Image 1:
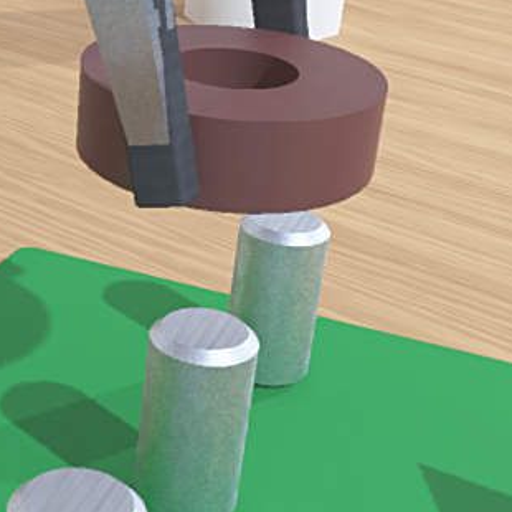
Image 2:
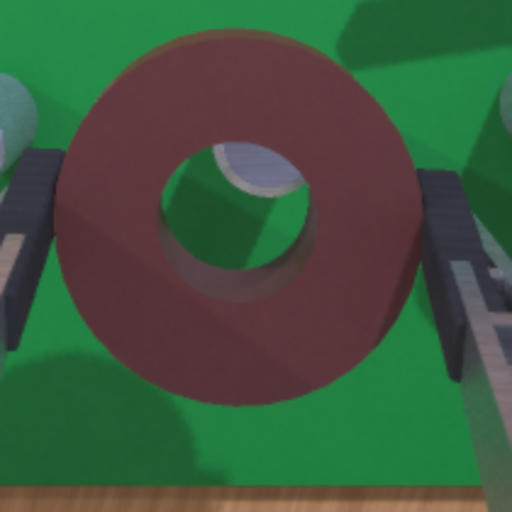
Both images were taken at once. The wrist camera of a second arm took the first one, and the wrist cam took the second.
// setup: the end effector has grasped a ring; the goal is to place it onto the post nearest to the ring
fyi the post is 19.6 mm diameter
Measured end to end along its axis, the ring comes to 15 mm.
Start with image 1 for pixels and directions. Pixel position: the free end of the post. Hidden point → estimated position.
[205, 328]
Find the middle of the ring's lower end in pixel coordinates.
[223, 153]
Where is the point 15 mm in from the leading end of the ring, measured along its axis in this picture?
[232, 68]
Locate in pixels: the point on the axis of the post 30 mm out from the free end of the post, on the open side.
[224, 170]
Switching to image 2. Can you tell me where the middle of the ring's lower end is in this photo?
[234, 196]
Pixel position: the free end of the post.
[268, 143]
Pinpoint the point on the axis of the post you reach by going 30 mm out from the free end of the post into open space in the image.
[271, 180]
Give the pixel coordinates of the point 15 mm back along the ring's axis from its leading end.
[237, 221]
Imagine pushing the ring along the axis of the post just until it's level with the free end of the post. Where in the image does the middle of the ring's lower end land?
[236, 156]
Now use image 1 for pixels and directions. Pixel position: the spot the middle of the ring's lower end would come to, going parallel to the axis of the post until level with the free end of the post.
[203, 312]
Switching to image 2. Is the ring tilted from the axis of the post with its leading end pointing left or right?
left
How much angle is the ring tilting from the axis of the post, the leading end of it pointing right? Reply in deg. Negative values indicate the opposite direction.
-2
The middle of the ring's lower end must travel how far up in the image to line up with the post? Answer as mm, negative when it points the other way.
2
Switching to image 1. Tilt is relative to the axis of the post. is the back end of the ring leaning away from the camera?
no
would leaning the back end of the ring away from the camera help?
yes
